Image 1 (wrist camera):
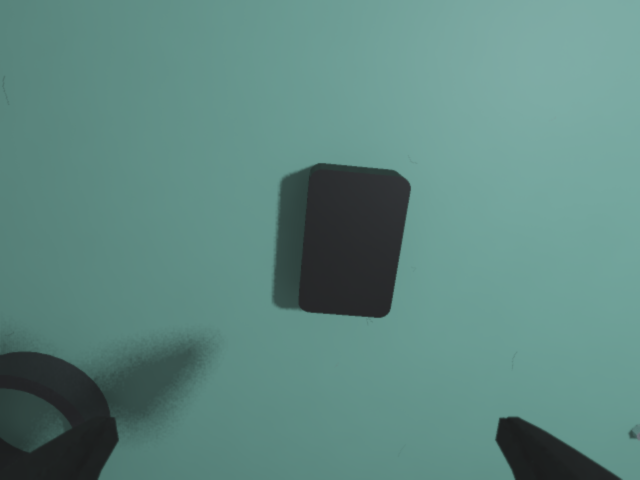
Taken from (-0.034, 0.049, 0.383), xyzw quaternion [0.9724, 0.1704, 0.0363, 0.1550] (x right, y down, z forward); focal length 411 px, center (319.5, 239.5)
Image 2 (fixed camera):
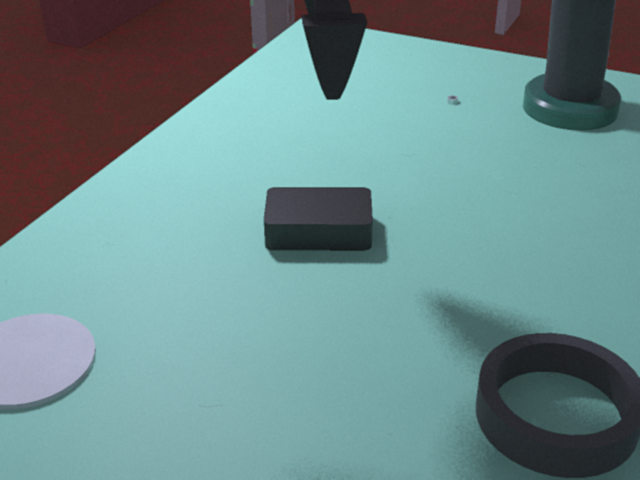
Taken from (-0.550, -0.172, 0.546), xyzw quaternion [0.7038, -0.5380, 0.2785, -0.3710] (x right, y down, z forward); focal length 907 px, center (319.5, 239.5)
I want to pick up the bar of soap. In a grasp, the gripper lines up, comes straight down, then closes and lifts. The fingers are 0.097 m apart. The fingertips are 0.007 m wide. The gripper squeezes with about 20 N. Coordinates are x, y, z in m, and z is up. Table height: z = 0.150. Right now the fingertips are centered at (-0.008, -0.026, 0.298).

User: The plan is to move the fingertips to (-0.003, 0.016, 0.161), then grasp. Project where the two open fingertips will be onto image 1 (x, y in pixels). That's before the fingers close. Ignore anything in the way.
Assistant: (256, 182) and (434, 184)

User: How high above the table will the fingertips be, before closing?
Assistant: 0.011 m

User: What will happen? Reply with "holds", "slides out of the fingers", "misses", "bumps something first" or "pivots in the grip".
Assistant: holds

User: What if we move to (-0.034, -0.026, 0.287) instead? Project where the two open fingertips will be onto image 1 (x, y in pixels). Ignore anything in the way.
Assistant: (40, 371) and (395, 372)

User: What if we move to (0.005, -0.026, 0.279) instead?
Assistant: (189, 392) and (507, 392)

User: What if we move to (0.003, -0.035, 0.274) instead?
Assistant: (181, 403) and (483, 404)

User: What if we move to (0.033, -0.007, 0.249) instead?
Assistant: (300, 318) and (561, 319)
